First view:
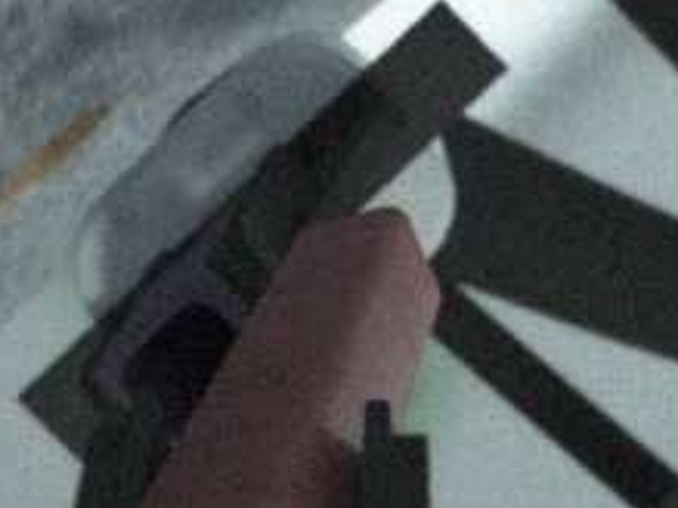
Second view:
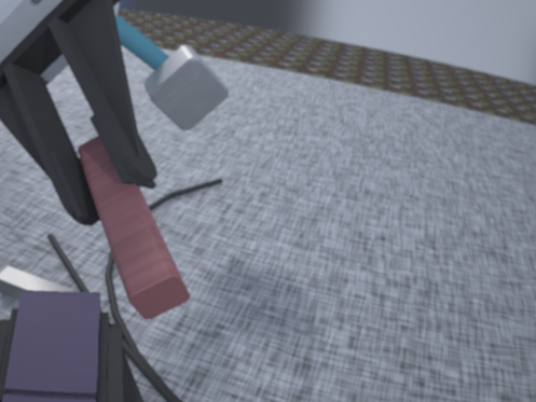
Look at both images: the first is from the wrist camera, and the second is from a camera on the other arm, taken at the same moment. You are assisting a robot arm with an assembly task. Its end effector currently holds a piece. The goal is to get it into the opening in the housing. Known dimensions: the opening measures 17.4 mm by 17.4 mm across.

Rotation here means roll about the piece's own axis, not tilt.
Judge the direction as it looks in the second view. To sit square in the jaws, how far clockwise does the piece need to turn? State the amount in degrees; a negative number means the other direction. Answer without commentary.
-21
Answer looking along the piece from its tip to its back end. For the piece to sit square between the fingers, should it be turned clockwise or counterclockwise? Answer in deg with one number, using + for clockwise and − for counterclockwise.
-21
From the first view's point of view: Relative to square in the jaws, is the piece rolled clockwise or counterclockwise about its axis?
counterclockwise
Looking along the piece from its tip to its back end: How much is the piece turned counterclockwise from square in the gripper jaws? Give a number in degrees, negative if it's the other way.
-21
